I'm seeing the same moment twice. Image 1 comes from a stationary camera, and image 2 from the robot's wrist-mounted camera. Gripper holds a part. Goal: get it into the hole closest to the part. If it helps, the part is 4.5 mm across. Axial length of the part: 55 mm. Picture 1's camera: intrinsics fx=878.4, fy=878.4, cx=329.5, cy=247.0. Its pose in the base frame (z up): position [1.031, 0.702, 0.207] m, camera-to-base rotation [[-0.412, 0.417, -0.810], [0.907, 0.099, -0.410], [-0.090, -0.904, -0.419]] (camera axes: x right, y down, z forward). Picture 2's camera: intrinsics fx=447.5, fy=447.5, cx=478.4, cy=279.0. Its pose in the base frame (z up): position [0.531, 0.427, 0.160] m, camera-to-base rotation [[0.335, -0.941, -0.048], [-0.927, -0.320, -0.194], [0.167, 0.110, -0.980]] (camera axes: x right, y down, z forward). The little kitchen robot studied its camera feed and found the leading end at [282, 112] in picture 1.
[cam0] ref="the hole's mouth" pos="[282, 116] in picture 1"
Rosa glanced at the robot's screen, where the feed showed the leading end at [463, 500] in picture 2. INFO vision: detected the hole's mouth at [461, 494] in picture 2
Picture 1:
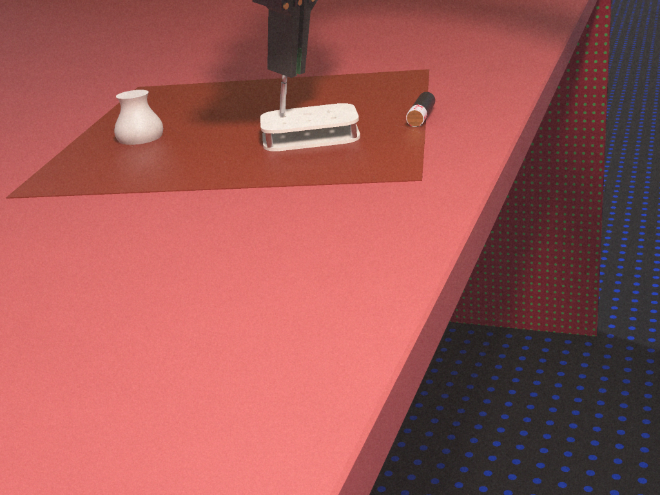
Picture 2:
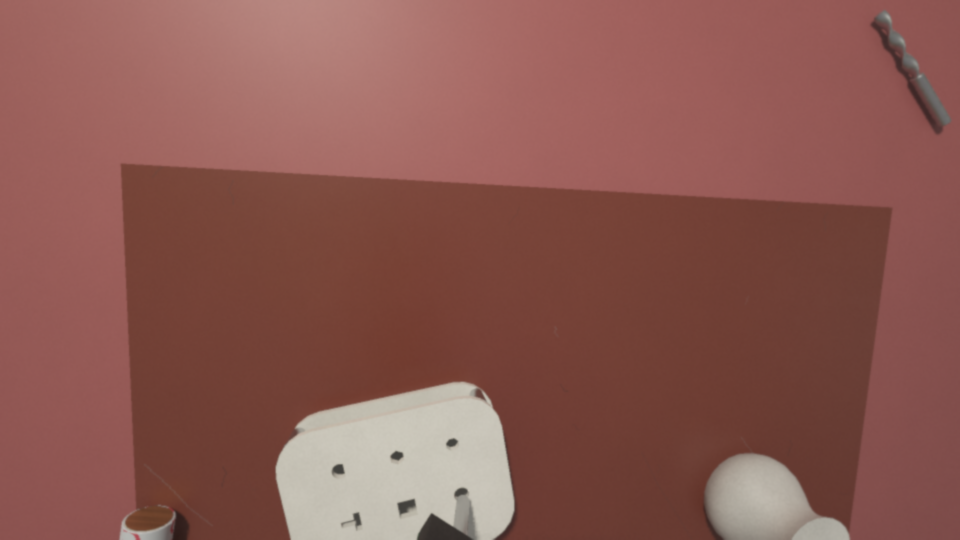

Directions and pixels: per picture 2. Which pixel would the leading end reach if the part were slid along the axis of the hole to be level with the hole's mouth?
[461, 495]
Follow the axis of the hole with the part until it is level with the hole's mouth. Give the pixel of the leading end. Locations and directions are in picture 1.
[282, 116]
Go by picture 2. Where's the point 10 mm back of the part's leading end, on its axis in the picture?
[461, 516]
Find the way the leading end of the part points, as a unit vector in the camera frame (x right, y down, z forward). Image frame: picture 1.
[-0.08, 0.85, 0.53]
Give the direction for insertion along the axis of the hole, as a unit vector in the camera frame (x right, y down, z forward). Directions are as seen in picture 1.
[0.09, 0.90, 0.42]
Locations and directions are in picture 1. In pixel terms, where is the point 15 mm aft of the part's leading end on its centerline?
[283, 94]
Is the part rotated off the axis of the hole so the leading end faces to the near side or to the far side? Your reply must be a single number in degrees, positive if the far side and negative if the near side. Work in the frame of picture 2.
8
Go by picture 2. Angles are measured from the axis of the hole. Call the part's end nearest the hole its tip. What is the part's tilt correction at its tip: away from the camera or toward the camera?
The tip needs 8° toward the camera.
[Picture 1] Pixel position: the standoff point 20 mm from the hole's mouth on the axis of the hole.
[280, 91]
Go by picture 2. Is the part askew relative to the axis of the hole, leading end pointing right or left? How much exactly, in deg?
right, 9 degrees
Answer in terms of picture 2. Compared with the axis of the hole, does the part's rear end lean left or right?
left
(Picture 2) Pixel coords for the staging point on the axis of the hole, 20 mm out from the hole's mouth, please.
[470, 533]
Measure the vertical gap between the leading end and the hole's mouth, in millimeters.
3.4 mm
